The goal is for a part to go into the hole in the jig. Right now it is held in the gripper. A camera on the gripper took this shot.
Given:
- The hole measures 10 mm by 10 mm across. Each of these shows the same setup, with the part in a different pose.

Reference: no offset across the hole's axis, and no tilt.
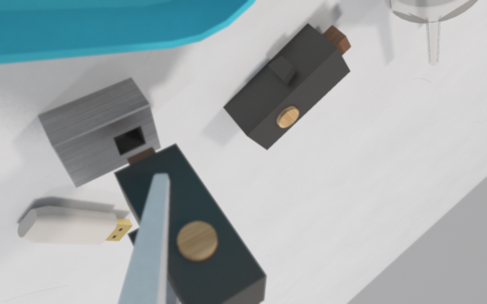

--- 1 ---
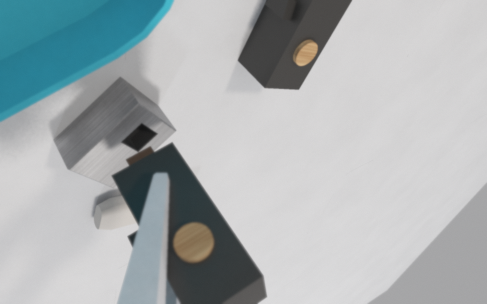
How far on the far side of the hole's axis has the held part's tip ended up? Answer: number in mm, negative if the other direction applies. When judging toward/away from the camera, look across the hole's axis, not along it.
-3.1

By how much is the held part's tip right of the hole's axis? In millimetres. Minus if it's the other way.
-3.6

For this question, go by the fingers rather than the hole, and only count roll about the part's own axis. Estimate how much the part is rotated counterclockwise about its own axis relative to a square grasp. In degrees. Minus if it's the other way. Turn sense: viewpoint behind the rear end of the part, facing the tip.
+6

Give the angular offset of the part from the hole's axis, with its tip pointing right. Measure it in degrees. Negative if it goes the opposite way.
+1
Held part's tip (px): [141, 159]
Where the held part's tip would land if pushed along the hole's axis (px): [128, 138]
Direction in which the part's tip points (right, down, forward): [-0.53, -0.67, 0.52]
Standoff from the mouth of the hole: 11.6 mm

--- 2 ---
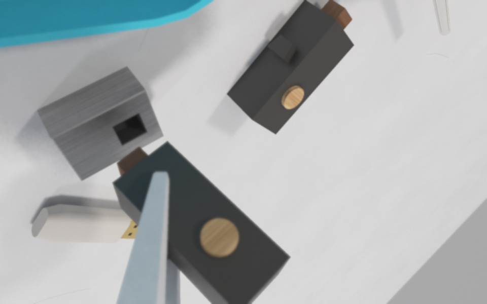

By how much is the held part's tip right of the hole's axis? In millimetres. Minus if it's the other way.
-6.3

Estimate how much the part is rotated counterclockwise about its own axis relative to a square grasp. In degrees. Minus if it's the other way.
+1

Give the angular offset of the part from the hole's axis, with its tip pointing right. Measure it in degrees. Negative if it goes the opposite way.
-11
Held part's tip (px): [129, 161]
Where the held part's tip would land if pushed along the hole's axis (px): [114, 137]
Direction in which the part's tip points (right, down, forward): [-0.72, -0.64, 0.28]
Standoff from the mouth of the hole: 13.4 mm

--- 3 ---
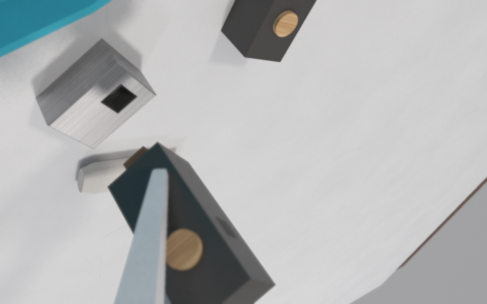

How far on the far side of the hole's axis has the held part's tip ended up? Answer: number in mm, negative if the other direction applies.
+1.3

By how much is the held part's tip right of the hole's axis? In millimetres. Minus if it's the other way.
-4.0

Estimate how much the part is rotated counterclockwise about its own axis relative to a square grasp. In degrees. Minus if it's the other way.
+26

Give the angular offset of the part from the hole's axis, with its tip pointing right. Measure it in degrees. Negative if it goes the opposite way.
-2
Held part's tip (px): [140, 159]
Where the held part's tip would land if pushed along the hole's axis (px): [111, 106]
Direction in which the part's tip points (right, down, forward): [-0.54, -0.67, 0.51]
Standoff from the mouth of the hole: 29.0 mm

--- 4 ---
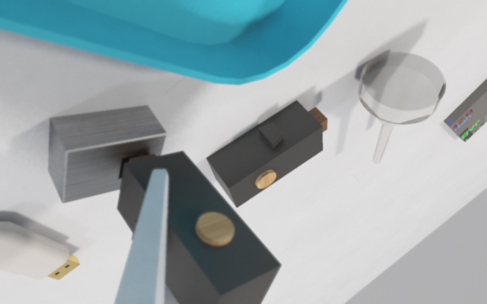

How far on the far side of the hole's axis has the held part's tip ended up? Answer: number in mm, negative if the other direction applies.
-0.2

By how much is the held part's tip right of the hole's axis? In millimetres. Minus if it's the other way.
+1.7

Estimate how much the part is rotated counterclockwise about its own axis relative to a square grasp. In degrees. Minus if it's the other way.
-24

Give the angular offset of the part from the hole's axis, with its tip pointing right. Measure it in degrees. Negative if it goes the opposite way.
-4
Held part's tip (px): [140, 165]
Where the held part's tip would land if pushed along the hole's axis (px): [138, 163]
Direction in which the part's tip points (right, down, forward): [-0.59, -0.60, 0.53]
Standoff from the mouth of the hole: 1.5 mm

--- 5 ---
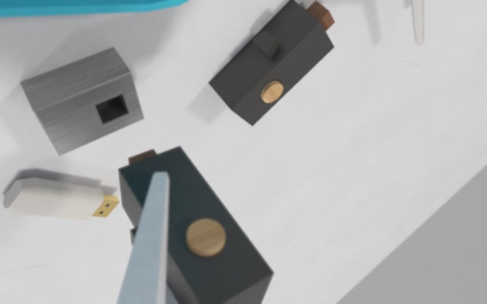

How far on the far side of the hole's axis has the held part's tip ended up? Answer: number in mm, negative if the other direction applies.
+6.0

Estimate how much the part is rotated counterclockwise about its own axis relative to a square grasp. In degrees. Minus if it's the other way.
-10

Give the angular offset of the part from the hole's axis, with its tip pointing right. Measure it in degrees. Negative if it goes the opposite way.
-2
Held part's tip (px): [141, 161]
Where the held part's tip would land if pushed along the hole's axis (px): [116, 120]
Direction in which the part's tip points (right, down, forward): [-0.56, -0.66, 0.50]
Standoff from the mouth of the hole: 22.8 mm
